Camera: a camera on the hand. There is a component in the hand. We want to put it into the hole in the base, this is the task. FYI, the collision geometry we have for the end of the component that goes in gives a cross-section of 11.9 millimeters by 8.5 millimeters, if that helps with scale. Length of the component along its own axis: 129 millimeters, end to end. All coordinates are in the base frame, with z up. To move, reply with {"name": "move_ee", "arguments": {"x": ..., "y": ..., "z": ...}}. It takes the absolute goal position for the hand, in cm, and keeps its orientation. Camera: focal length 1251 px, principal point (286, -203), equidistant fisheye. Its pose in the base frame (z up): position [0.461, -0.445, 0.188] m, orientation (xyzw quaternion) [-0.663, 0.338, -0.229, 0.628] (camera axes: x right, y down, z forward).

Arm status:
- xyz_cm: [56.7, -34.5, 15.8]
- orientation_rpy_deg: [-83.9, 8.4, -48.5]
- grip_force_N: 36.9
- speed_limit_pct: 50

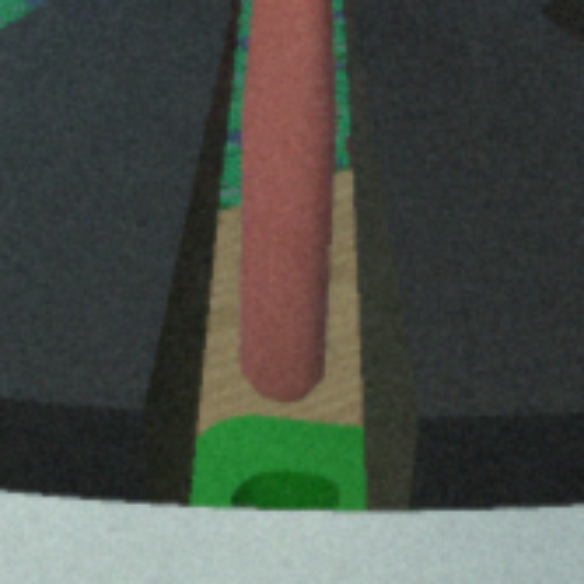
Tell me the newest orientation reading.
[-83.9, 8.4, -48.5]
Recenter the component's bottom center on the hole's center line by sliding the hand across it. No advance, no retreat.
{"name": "move_ee", "arguments": {"x": 56.3, "y": -34.7, "z": 15.8}}
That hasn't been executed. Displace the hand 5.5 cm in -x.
{"name": "move_ee", "arguments": {"x": 51.2, "y": -34.5, "z": 15.8}}
